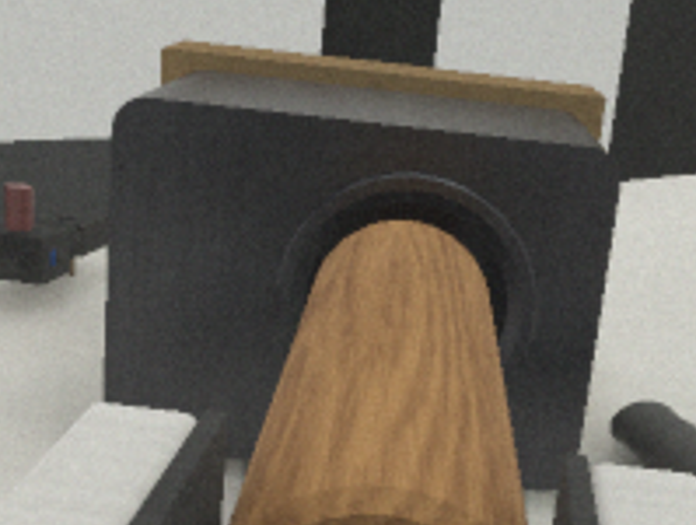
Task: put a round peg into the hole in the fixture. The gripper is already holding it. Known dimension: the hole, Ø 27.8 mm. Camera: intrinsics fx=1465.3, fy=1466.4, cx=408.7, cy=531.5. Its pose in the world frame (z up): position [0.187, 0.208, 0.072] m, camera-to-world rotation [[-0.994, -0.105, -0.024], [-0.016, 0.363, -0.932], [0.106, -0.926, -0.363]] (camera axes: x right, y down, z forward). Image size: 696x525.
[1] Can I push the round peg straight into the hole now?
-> Yes. It's lined up and straight, so slide it straight in.
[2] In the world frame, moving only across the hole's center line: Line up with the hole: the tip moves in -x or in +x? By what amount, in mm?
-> 0.8 mm -x
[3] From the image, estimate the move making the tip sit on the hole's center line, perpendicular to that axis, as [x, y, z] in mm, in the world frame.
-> [-0.8, 0.0, -1.0]
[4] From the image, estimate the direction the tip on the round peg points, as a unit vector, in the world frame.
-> [0.00, -1.00, 0.00]
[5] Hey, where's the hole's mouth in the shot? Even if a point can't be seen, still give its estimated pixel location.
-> [405, 308]
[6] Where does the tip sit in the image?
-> [400, 308]
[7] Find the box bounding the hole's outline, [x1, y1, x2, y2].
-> [304, 205, 507, 405]
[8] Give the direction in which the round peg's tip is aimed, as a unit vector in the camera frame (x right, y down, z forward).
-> [0.01, -0.37, 0.93]
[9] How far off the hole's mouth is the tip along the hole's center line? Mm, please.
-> Hard to tell from nearly end-on: roughly 3 to 24 mm. A side view would help.
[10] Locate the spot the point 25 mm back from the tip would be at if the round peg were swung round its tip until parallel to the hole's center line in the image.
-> [395, 355]
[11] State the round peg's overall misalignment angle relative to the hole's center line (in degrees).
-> 0
